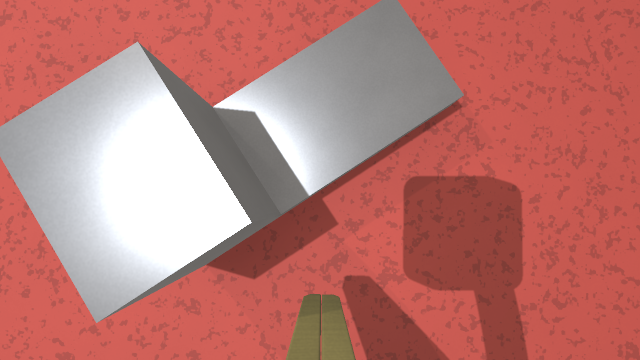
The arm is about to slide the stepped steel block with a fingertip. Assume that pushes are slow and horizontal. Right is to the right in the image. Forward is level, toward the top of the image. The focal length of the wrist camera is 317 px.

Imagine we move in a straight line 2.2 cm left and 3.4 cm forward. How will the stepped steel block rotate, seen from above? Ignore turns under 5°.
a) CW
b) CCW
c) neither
c

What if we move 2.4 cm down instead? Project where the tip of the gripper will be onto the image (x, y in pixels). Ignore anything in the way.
(321, 281)
